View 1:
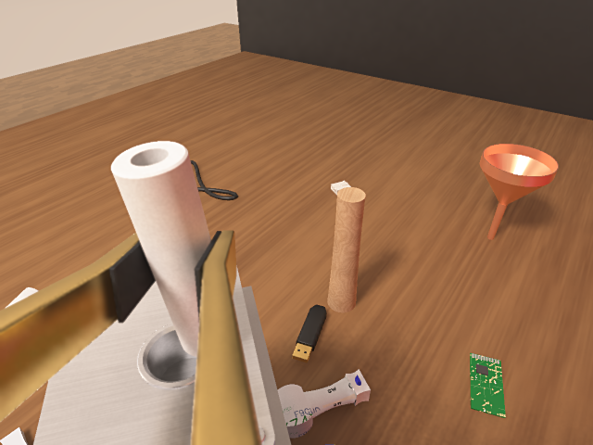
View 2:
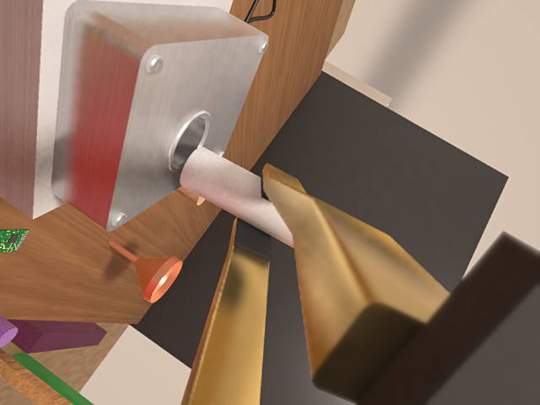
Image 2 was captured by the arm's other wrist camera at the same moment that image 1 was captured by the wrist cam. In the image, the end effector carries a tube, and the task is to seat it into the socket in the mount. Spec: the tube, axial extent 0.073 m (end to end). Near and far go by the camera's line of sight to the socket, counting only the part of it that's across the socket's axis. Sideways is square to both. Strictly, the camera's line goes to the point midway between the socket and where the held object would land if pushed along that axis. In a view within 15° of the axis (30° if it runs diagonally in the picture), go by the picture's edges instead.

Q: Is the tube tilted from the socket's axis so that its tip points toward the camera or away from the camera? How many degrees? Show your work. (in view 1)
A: Tip at (207, 334)
50 mm back along its center line: (172, 226)
If it were straight, that would be at (183, 226)
The difference has a component of 2.9 px away from the camera
At about 1.99 px/mm, that's 2.9 / 1.99 = 1.5 mm
Its rear end leans asin(1.5 / 50) = 2° that way, so its tip points toward the camera
Final answer: Toward, 2 degrees

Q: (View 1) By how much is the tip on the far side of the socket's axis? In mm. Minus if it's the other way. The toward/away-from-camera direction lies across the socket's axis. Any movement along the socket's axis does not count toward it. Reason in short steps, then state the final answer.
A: View 1: tip at (207, 334), socket at (178, 351)
View 2: tip at (193, 166), socket at (191, 143)
Let g be the gap along the axis, d the offset away from view 1's camera, and s the offset to the right in view 1
s ≈ 11.5 mm
In view 1 it looks 2.0 mm out along the axis: 0.62 g + 0.78 d - 0.05 s = 2.0
In view 2 it looks 5.9 mm out along the axis: 0.93 g + 0.29 d + 0.24 s = 5.9
Solving: g = 3.1 mm, d = 0.8 mm
Final answer: 0.8

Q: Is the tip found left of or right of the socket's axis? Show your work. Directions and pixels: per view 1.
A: Tip at (207, 334), socket at (178, 351)
Gap along the axis ≈ 3.3 mm
Pushed straight in, it lands at (208, 339)
Its miss has a component of 32.6 px right
Scale that way ≈ 2.85 px/mm
Offset = 32.6 / 2.85 = 11.4 mm
Final answer: Right

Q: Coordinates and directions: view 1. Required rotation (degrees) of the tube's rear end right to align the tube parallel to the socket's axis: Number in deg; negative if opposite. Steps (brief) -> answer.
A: Tip at (207, 334)
50 mm back along its center line: (172, 226)
If it were straight, that would be at (183, 226)
The difference has a component of 11.2 px left
At about 3.53 px/mm, that's 11.2 / 3.53 = 3.2 mm
Its rear end leans asin(3.2 / 50) = 4° that way, so its tip points right
Final answer: 4

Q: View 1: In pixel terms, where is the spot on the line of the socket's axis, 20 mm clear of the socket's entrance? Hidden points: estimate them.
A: (167, 315)

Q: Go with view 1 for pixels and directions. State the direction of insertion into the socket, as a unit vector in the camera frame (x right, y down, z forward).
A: [0.01, 0.79, 0.61]

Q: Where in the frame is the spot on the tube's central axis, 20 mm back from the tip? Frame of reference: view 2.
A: (232, 188)

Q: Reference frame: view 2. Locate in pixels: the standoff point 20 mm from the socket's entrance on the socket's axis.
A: (230, 167)

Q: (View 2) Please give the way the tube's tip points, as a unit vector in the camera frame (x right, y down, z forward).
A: [-0.87, -0.47, 0.14]

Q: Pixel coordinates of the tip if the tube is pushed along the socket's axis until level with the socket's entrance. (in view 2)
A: (187, 163)

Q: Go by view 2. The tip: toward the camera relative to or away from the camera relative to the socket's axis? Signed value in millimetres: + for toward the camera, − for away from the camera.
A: -8.0

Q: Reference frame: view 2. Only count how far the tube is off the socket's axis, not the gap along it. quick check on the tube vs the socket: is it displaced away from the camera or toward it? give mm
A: away from the camera, 8.0 mm
